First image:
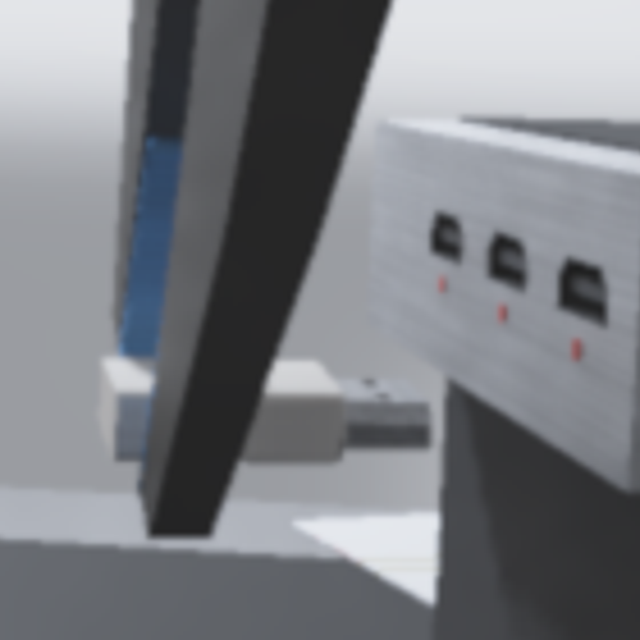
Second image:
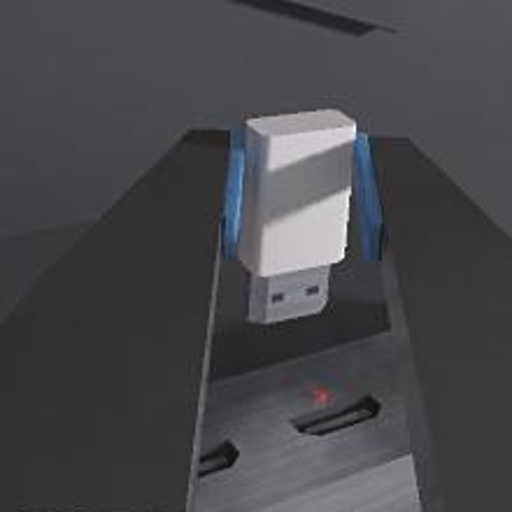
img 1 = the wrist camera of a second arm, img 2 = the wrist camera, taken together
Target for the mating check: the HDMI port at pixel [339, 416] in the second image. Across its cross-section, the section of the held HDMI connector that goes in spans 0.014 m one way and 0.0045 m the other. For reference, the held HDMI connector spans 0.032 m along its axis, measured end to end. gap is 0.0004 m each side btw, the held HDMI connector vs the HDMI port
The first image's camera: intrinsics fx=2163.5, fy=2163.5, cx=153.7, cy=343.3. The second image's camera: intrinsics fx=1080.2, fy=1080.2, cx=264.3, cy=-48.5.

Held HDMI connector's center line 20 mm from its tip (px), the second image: [296, 193]
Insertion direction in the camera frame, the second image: [-0.07, 0.98, 0.21]
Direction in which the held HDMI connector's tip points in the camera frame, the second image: [-0.07, 0.98, 0.21]
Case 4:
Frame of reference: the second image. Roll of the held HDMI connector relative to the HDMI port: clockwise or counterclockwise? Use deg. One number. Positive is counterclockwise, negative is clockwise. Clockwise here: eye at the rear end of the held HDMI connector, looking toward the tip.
-4
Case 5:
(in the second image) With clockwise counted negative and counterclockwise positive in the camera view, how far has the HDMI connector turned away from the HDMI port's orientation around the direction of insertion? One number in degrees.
-4°
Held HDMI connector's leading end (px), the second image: [286, 311]
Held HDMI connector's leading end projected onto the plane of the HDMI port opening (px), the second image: [282, 360]
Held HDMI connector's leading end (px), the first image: [416, 411]
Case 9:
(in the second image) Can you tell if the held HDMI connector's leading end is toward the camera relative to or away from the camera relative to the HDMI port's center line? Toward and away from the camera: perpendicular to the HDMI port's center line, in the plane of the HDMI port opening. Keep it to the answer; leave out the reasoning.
Away
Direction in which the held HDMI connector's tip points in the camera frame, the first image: [0.99, 0.01, 0.12]
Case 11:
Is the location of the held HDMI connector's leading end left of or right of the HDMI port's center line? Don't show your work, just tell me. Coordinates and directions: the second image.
Left
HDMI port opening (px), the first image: [507, 260]
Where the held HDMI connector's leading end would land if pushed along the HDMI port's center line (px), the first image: [498, 412]
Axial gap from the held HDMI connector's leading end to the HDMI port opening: 8.5 mm
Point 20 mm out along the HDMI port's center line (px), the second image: [350, 292]
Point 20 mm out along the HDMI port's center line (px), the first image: [312, 256]
